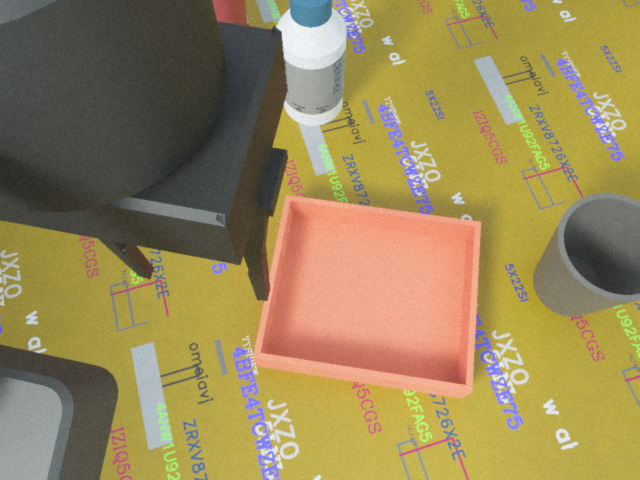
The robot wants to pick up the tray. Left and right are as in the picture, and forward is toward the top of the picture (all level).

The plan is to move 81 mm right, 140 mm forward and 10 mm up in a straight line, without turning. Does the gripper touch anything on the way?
No.
